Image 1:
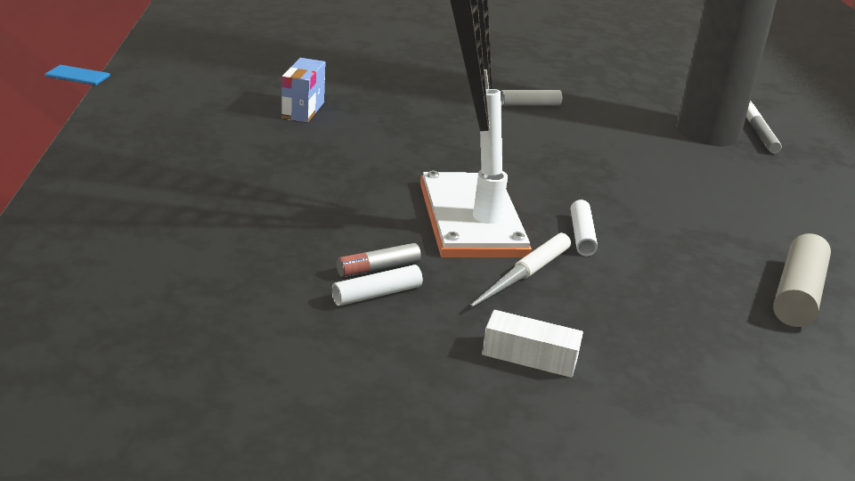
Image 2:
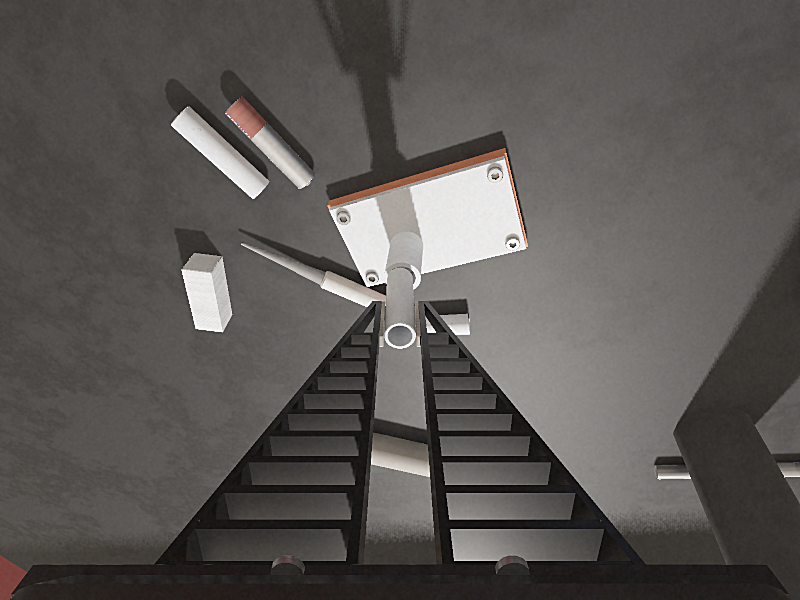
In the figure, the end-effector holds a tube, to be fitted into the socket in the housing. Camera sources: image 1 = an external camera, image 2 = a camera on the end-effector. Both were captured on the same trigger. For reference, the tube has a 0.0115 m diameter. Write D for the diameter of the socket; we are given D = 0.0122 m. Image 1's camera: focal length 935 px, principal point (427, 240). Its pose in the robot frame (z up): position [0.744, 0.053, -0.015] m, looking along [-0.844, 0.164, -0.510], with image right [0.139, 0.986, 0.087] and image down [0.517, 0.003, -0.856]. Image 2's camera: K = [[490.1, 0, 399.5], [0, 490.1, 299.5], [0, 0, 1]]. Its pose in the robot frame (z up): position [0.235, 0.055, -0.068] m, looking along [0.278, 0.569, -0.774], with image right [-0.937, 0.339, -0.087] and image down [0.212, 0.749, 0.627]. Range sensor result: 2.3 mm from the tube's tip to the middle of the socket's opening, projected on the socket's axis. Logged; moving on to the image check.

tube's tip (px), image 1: (491, 171)
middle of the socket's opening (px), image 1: (492, 175)
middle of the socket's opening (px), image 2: (402, 277)
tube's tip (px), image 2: (399, 279)
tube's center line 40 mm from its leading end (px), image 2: (399, 328)
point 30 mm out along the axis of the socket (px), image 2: (396, 321)
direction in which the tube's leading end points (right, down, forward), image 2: [0.00, -0.50, 0.87]
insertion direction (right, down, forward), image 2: [0.09, -0.63, 0.77]
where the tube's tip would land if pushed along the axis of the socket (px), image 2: (400, 276)
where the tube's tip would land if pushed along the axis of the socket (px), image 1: (491, 175)
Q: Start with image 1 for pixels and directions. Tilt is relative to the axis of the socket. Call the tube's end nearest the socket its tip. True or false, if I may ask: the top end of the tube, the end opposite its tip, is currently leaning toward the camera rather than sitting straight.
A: False
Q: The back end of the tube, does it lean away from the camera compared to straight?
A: Yes
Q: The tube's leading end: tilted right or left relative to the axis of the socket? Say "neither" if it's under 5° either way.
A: right
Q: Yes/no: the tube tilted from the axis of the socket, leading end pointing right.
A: yes
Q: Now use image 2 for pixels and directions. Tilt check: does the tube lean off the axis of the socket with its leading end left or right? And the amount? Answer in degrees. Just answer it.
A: left, 3.8°
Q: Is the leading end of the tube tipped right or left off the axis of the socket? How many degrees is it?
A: left, 3.8°
